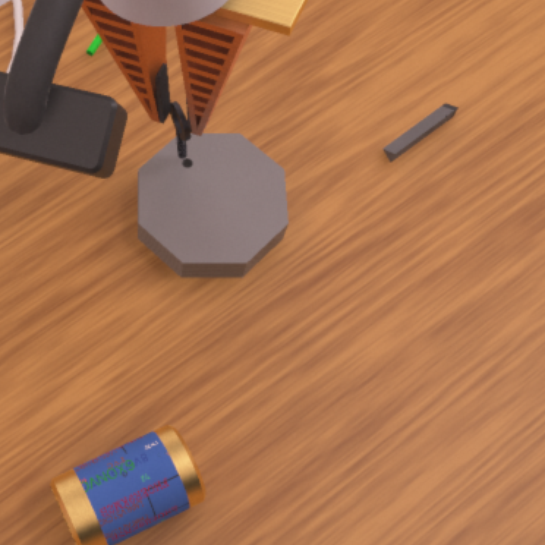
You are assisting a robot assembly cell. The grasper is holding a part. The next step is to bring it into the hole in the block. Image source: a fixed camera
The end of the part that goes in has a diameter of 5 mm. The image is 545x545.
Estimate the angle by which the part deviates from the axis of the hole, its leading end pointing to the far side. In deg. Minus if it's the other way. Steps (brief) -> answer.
Leading end at (182, 155)
30 mm back along its center line: (179, 121)
If it were straight, that would be at (185, 124)
The difference has a component of 1.9 px to the far side
At about 1.69 px/mm, that's 1.9 / 1.69 = 1.1 mm
Its top leans asin(1.1 / 30) = 2° that way, so its leading end points to the near side
Answer: -2
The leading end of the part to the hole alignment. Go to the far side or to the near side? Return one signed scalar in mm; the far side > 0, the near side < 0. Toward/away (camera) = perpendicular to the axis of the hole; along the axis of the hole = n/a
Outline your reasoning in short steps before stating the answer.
Leading end at (182, 155), hole at (187, 163)
Gap along the axis ≈ 6.1 mm
Pushed straight in, it lands at (181, 161)
Its miss has a component of 1.4 px to the far side
Scale that way ≈ 1.61 px/mm
Offset = 1.4 / 1.61 = 0.9 mm
Answer: -0.9
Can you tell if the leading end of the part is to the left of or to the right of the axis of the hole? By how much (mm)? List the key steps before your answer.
Leading end at (182, 155), hole at (187, 163)
Gap along the axis ≈ 6.1 mm
Pushed straight in, it lands at (181, 161)
Its miss has a component of 5.7 px left
Scale that way ≈ 1.87 px/mm
Offset = 5.7 / 1.87 = 3.0 mm
Answer: 3.0 mm left
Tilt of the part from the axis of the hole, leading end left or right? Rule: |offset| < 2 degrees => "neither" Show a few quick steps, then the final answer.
Leading end at (182, 155)
30 mm back along its center line: (179, 121)
If it were straight, that would be at (185, 124)
The difference has a component of 6.2 px left
At about 1.99 px/mm, that's 6.2 / 1.99 = 3.1 mm
Its top leans asin(3.1 / 30) = 6° that way, so its leading end points right
Answer: right
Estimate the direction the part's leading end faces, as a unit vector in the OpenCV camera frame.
[0.13, 0.45, 0.88]
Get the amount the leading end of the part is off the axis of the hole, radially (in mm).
3.2
